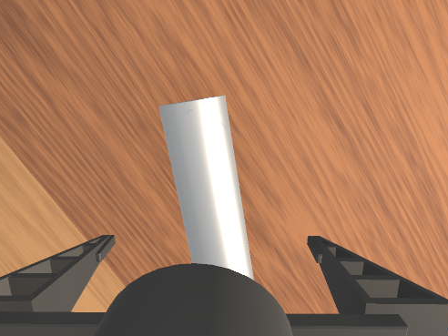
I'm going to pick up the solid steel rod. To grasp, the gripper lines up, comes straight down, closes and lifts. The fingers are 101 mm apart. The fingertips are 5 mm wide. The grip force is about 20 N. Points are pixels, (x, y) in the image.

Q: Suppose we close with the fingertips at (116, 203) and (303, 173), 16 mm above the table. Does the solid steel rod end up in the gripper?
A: Yes.
